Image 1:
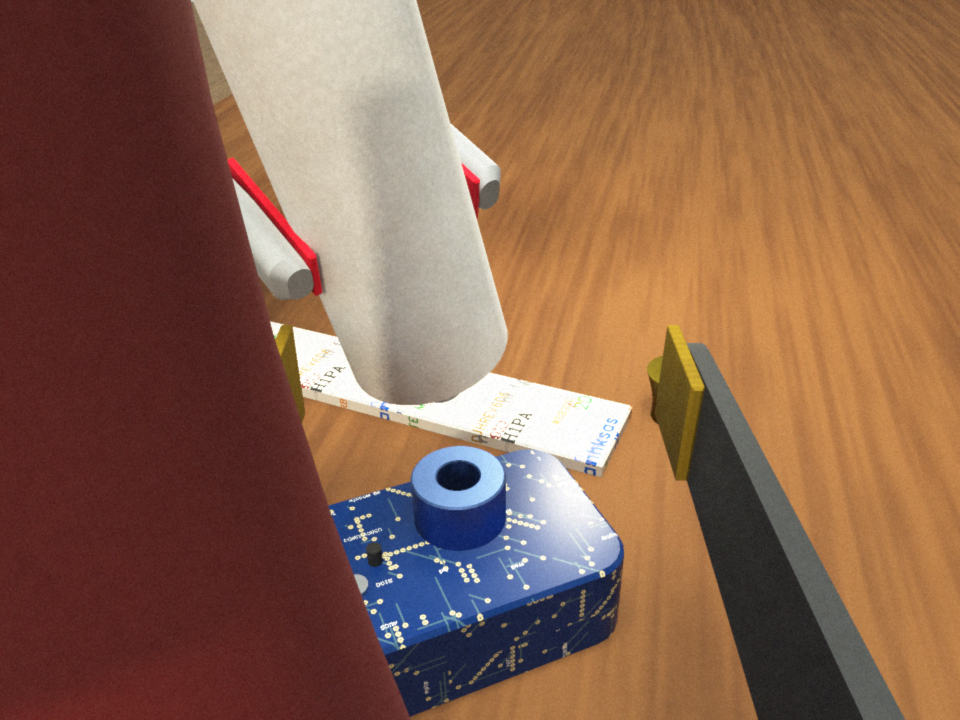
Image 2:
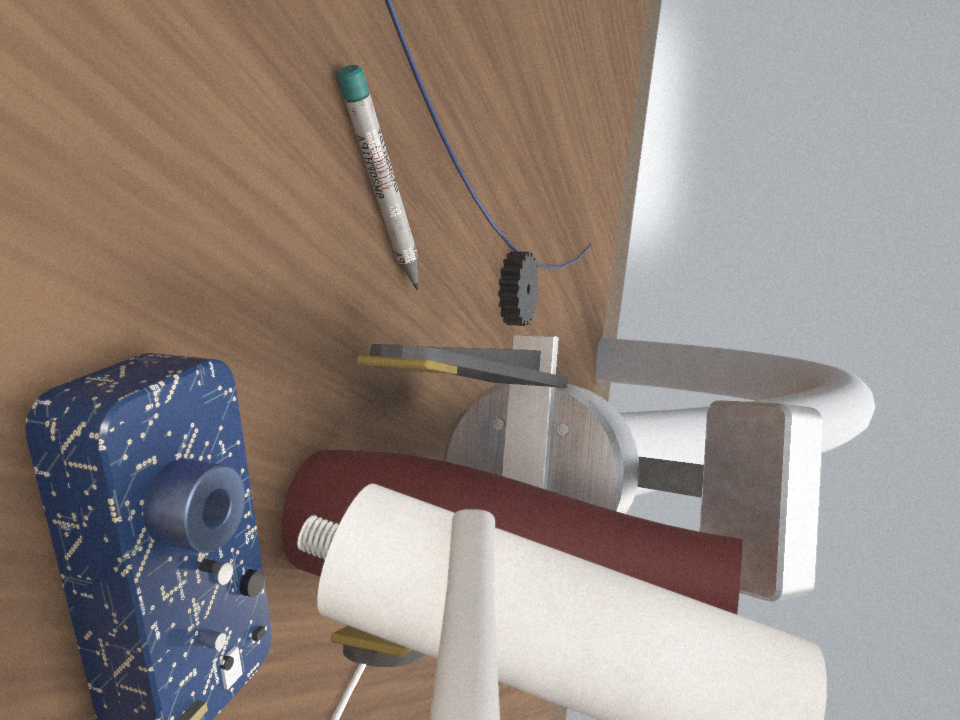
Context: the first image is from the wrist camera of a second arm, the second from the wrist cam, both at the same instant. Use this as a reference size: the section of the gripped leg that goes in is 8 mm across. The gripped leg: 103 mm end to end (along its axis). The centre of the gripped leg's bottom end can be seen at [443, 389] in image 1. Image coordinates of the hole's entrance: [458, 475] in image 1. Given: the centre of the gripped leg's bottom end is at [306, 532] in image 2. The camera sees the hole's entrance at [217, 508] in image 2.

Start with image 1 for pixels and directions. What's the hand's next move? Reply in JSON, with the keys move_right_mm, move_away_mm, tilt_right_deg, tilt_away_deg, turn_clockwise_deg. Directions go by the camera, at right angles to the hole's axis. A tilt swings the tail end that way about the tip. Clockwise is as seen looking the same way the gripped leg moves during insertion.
{"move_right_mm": 1.8, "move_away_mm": 1.3, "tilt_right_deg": 12, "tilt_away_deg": 8, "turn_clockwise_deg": 0}
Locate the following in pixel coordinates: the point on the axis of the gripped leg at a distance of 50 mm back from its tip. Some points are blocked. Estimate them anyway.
[360, 152]
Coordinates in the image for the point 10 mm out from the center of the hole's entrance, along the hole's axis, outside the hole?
[456, 436]
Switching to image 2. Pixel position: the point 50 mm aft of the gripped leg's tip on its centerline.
[527, 613]
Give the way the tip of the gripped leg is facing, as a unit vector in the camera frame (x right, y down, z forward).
[-0.94, -0.28, 0.19]
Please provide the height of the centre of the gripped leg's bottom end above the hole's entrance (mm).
22.7 mm
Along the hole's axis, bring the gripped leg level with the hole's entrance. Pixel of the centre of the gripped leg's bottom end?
[220, 515]
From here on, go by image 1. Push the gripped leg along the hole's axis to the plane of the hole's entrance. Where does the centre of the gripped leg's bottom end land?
[449, 479]
